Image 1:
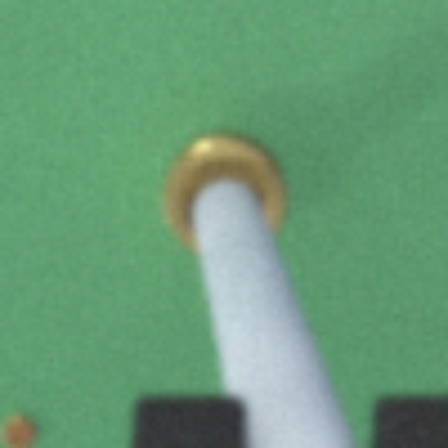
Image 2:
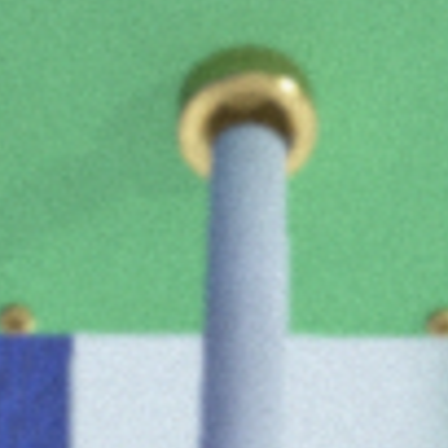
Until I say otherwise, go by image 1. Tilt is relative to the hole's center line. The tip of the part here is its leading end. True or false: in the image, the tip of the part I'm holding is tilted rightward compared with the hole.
False
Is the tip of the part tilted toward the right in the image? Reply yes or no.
no
